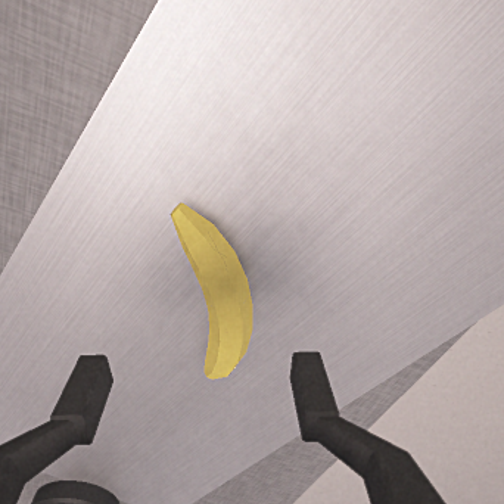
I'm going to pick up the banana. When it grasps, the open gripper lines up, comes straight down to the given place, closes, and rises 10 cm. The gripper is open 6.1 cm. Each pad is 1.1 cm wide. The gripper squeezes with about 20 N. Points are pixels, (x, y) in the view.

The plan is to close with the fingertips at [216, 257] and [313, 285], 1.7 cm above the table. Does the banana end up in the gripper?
No
